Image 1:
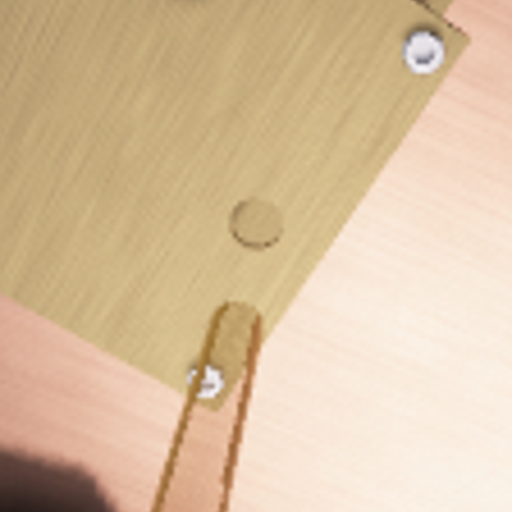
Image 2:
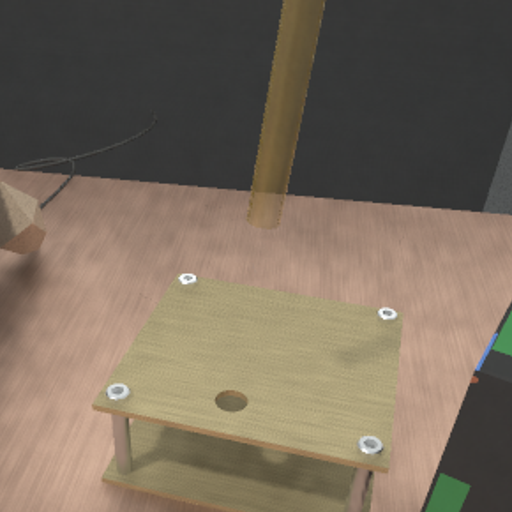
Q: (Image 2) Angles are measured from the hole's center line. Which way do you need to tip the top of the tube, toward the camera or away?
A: toward

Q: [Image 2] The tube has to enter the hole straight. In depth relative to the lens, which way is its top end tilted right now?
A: Away from the lens

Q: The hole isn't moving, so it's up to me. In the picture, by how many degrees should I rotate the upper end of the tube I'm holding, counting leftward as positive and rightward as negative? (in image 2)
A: 6°

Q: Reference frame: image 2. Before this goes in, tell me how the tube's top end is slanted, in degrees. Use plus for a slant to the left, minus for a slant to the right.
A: -6°

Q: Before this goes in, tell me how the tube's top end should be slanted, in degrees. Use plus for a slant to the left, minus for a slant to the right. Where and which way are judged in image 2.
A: +6°

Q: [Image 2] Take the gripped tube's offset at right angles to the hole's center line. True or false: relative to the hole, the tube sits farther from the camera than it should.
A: True

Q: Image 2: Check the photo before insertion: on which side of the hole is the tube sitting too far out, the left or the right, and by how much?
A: The right, 5 mm

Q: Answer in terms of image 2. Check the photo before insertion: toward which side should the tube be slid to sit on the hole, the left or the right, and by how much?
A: The left, 5 mm

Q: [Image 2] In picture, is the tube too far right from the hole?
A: Yes
